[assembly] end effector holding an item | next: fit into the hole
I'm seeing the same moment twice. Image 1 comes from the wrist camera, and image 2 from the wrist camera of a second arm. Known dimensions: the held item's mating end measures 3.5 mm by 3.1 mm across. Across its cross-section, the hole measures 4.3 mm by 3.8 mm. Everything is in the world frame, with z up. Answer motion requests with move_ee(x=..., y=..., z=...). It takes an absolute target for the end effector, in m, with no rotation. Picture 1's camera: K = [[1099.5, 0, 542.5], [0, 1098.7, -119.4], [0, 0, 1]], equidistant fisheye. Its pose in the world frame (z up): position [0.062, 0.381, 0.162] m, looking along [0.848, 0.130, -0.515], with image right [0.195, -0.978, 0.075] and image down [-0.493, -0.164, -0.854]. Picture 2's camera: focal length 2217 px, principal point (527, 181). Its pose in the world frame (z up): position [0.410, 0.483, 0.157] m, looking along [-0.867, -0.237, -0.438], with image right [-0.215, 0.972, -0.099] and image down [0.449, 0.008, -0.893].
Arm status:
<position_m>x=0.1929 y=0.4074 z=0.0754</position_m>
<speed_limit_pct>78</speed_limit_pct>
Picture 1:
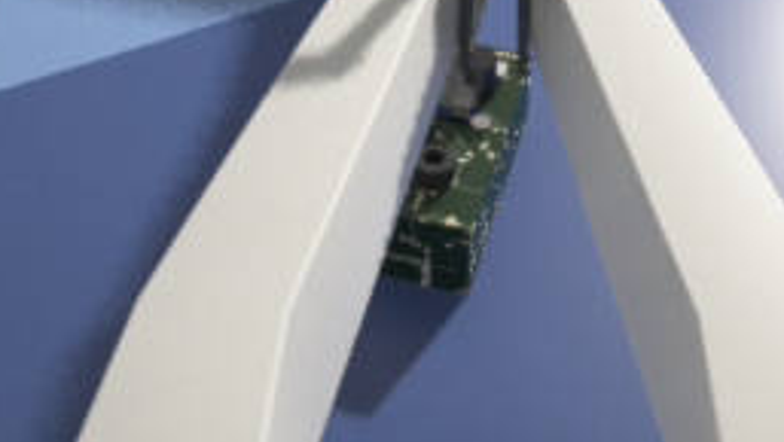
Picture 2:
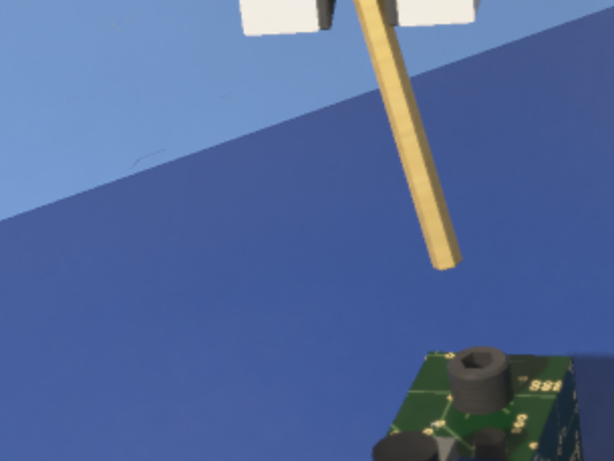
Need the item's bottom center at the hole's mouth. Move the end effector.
move_ee(x=0.1920, y=0.4092, z=0.0621)
